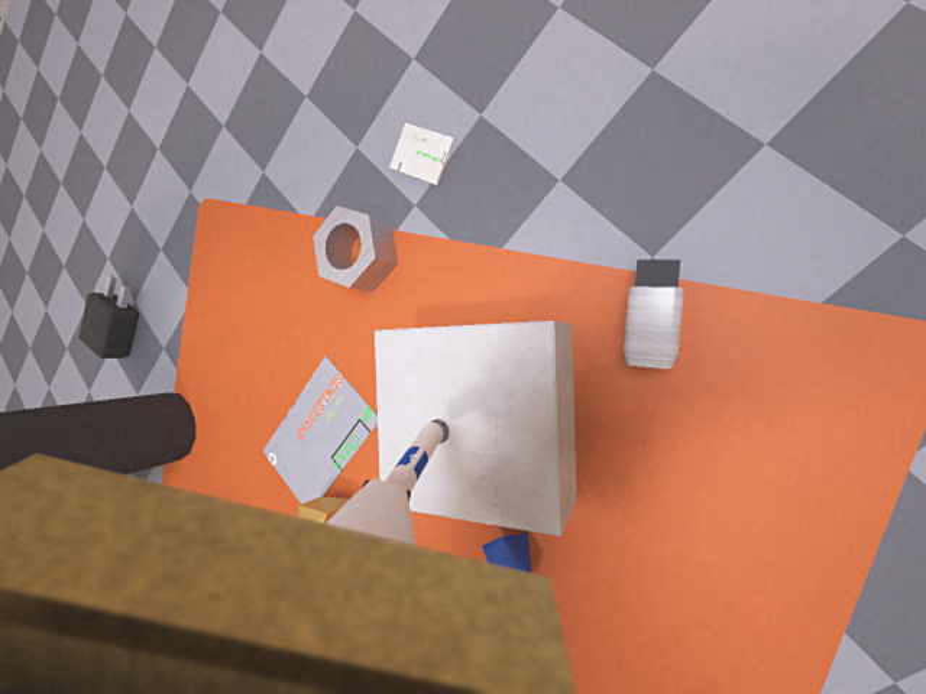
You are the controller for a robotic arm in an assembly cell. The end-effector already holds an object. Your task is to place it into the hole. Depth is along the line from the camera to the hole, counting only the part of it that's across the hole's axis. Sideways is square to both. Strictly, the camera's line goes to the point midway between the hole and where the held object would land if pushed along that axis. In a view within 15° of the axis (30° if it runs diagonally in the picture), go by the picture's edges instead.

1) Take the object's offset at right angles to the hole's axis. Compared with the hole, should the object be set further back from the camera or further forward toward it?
Further back
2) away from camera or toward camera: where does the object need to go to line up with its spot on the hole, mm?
away from camera, 6.4 mm
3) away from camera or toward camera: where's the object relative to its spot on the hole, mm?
toward camera, 6.4 mm
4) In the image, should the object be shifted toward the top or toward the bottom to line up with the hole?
Toward the bottom
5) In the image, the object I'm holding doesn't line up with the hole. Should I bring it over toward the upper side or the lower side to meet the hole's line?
lower
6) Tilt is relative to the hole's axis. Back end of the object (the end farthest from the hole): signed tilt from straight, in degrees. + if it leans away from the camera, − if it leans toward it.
-10°
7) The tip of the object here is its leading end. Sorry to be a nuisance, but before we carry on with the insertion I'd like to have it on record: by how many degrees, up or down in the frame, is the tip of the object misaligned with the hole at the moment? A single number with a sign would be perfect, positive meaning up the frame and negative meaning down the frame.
+15°
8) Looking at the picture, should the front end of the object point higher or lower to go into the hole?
lower
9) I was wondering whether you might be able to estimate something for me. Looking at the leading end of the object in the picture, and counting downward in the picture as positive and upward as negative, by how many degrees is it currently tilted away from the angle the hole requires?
-15°
